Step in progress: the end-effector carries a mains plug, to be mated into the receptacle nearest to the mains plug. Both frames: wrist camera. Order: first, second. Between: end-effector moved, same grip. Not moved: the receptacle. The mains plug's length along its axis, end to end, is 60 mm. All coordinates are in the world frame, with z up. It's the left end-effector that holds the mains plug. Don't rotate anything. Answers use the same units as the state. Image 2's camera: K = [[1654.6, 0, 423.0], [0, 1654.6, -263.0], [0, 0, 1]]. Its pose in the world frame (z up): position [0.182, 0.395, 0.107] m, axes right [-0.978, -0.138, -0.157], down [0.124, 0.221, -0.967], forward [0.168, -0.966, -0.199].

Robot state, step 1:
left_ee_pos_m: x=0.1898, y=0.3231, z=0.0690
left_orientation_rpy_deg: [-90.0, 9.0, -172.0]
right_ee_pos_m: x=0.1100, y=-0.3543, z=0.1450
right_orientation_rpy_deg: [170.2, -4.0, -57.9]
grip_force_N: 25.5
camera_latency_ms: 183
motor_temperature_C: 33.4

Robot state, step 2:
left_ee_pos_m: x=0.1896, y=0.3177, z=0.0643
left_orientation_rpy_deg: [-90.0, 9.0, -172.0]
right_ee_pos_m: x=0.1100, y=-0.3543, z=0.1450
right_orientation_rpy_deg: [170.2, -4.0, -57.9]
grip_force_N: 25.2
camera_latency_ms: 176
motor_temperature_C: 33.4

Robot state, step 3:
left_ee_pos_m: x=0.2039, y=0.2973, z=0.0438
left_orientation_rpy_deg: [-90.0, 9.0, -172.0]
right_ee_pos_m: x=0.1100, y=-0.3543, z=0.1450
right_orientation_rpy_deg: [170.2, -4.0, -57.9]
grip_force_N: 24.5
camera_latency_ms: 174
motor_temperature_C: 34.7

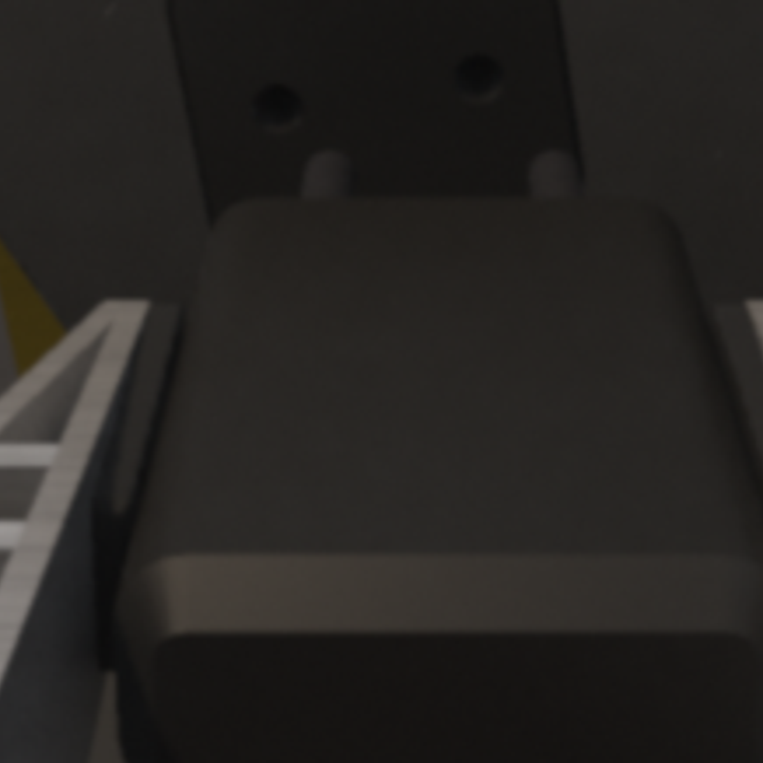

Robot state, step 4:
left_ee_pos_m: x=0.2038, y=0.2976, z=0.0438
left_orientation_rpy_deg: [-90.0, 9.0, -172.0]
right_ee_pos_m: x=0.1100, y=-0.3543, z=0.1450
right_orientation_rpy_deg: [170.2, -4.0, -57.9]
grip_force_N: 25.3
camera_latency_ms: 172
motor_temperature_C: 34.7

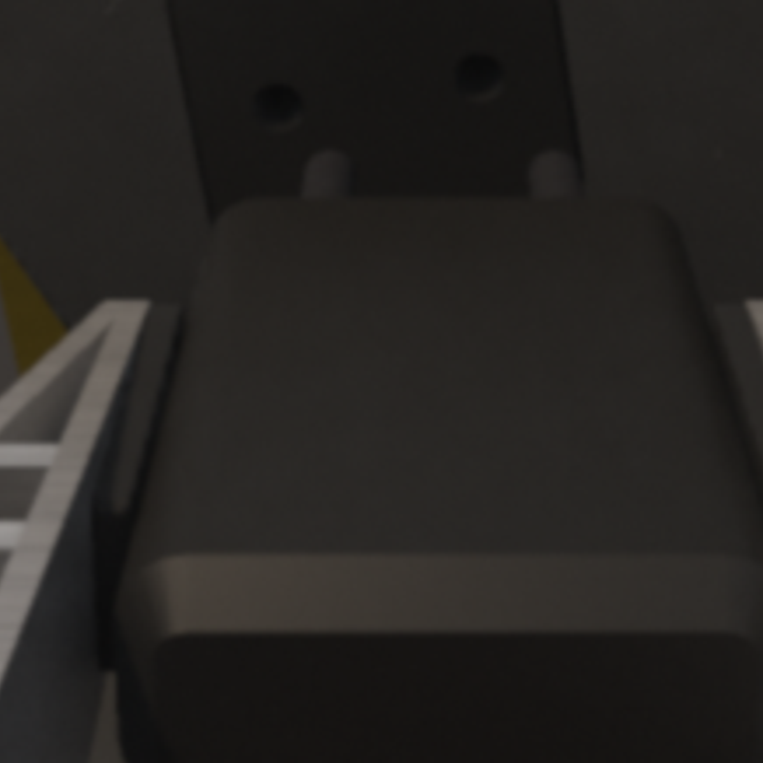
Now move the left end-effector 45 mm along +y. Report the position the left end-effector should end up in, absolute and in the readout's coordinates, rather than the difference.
x=0.2038, y=0.3426, z=0.0438
